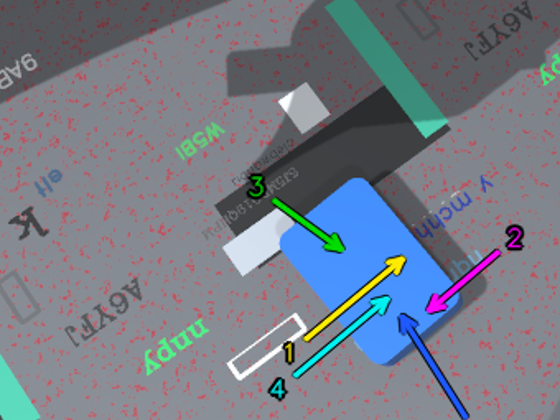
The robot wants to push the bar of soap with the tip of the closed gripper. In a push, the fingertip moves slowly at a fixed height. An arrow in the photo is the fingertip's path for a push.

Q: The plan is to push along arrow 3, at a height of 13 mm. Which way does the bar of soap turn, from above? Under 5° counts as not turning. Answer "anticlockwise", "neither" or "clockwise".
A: neither
